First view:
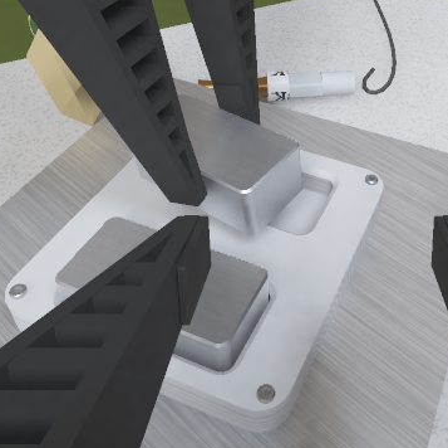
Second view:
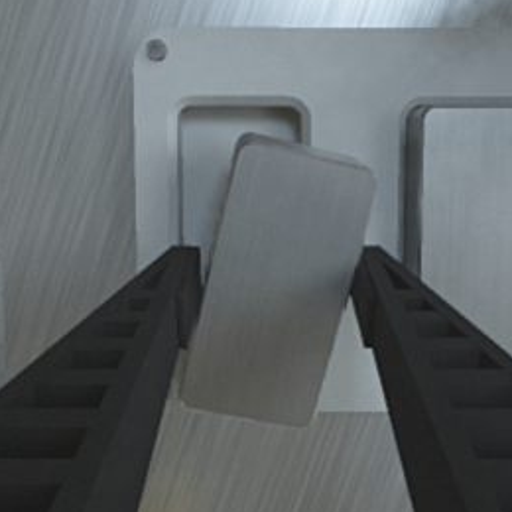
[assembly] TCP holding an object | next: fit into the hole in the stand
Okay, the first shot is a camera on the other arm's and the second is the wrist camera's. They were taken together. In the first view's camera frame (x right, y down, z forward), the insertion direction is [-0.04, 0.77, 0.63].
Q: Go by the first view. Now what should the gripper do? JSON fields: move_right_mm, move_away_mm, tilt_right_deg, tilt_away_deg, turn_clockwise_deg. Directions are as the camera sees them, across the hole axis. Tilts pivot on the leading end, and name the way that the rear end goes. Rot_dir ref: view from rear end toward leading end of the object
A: {"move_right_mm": 10.4, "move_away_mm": 2.6, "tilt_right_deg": 6, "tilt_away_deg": 0, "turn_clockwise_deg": -14}

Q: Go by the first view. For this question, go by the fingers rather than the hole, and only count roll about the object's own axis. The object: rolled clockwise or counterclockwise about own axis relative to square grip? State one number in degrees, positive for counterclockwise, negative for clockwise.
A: -14
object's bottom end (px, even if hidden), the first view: [220, 181]
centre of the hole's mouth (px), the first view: [249, 181]
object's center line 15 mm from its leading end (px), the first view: [212, 149]
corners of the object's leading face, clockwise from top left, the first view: [139, 175], [192, 134], [304, 186], [253, 237]
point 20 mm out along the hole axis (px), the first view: [247, 139]
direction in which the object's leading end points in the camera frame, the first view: [0.05, 0.77, 0.64]
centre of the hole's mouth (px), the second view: [239, 226]
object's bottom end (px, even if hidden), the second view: [271, 261]
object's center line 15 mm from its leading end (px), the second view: [275, 283]
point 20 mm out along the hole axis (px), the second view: [235, 242]
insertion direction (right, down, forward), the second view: [-0.02, -0.08, 1.00]
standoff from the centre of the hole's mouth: 4 mm
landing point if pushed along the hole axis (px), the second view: [271, 257]
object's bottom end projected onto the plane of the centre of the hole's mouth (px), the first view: [220, 188]

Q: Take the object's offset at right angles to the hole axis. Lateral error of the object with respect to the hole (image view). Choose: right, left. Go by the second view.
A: Right

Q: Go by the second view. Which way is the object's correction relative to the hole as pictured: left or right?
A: Left
